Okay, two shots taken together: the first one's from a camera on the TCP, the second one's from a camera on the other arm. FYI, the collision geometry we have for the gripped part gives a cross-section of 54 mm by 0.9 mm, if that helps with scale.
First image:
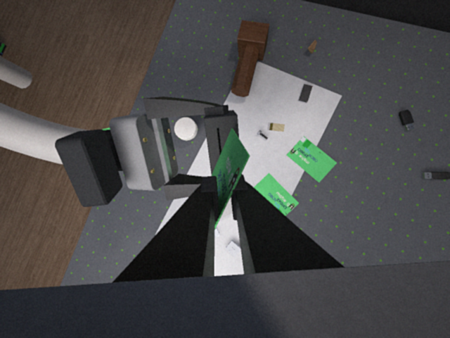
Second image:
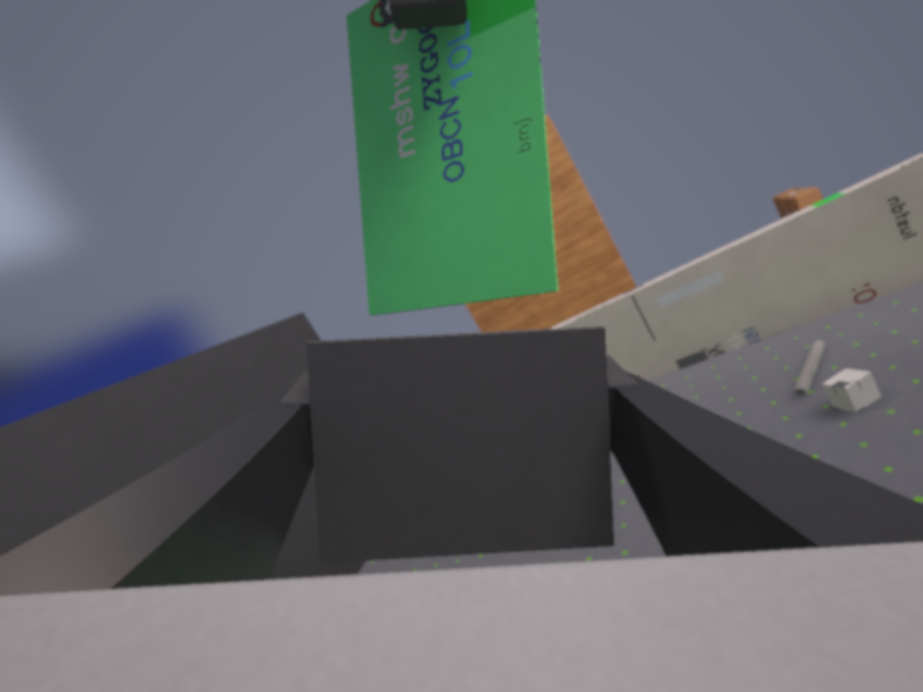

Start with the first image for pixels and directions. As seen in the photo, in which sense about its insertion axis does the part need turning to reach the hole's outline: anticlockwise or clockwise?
anticlockwise

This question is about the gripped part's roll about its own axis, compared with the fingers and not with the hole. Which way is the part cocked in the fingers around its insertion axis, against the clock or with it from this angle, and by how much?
With the clock, 26.0°

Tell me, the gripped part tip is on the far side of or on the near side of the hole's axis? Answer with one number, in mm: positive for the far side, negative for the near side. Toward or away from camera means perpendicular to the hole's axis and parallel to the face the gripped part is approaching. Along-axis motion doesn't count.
-3.3

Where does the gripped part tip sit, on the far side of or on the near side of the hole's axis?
Near side

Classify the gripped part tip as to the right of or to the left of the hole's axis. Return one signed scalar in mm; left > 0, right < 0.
1.0

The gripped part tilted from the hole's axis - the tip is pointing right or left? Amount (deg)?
1.5 degrees left

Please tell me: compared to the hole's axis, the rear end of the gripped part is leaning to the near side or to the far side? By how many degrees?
1.5 degrees to the near side
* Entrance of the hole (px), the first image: [221, 157]
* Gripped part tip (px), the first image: [220, 156]
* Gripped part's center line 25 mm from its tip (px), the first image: [221, 165]
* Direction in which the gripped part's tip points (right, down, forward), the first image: [-0.06, -0.33, 0.94]
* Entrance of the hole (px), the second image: [467, 333]
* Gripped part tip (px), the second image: [452, 305]
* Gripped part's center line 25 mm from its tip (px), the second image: [444, 207]
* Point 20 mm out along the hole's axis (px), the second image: [463, 254]
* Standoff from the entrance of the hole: 7.2 mm
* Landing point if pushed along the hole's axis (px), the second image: [453, 333]
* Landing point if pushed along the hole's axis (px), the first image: [220, 154]

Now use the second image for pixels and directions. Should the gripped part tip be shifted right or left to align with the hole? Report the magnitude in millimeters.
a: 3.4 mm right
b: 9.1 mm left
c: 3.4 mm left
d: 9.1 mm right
a

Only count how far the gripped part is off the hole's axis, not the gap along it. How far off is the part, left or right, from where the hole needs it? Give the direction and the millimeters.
3.4 mm left

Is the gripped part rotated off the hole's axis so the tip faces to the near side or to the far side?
Near side

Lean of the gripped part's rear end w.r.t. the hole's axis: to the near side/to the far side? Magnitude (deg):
1.6 degrees to the far side

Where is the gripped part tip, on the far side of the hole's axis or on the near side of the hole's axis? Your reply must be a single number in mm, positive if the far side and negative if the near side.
-0.8
